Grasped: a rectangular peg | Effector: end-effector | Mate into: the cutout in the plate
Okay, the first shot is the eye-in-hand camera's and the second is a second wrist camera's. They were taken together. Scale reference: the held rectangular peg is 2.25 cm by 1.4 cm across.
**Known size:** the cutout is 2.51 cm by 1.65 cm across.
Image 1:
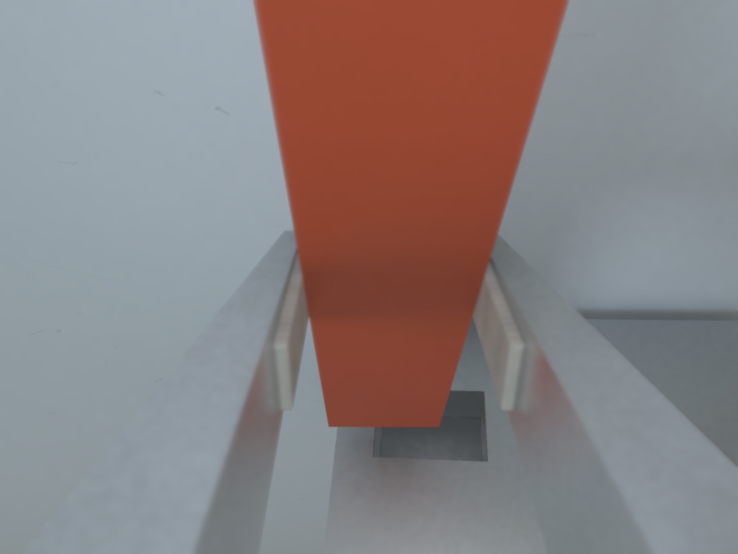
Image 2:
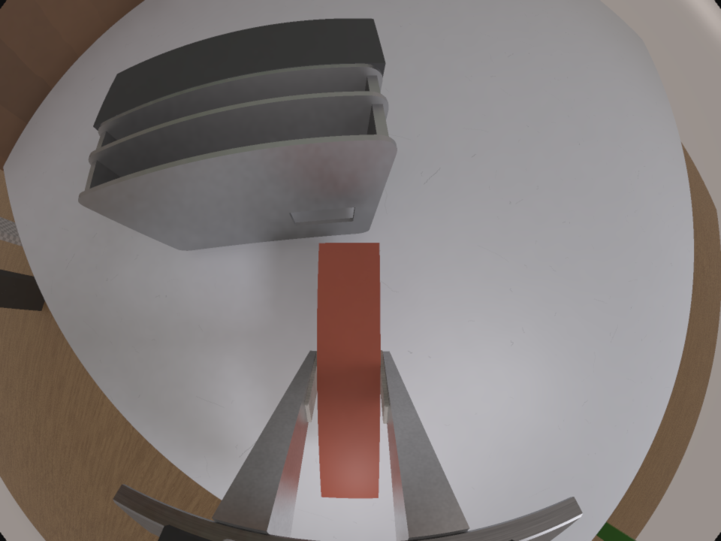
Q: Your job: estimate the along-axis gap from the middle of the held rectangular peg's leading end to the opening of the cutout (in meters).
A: 0.013 m

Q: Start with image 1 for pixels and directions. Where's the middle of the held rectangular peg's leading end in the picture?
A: (383, 394)

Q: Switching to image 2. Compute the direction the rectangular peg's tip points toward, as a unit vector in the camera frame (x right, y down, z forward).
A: [0.00, -0.98, 0.19]

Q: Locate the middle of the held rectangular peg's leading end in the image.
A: (349, 247)

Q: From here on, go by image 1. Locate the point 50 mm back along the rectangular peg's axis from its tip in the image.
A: (390, 254)

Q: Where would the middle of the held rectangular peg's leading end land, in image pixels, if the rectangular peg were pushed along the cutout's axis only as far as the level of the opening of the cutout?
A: (387, 419)

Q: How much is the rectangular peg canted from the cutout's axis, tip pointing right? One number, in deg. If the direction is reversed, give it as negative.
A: -5

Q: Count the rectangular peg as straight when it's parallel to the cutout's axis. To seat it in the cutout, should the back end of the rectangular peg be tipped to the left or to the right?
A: left

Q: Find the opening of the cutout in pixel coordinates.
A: (430, 423)

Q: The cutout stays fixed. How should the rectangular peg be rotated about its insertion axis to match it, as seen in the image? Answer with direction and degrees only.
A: clockwise 4 degrees

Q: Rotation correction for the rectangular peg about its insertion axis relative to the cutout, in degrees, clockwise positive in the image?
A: +4

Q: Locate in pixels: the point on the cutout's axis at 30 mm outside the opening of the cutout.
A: (428, 360)

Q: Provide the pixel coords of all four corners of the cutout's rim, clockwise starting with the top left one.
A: (377, 388), (484, 391), (488, 461), (372, 457)

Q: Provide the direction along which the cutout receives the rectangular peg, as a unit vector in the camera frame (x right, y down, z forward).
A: [0.10, 0.59, 0.80]

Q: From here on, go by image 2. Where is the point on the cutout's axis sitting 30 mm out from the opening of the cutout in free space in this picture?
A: (328, 291)

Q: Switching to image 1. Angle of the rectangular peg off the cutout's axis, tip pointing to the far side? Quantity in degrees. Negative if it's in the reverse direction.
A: 3

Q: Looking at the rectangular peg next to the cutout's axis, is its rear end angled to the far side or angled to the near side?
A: near side

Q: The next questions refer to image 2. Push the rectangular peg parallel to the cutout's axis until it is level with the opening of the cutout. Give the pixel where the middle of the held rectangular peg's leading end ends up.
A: (346, 215)

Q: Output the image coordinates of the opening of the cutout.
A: (323, 217)

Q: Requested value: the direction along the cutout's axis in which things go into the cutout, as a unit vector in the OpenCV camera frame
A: [-0.10, -0.99, 0.14]

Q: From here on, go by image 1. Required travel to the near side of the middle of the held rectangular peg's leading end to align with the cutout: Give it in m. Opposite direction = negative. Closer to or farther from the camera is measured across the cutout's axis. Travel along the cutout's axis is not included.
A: 0.002

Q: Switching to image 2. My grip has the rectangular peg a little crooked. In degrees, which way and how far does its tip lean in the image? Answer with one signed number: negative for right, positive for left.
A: -6°
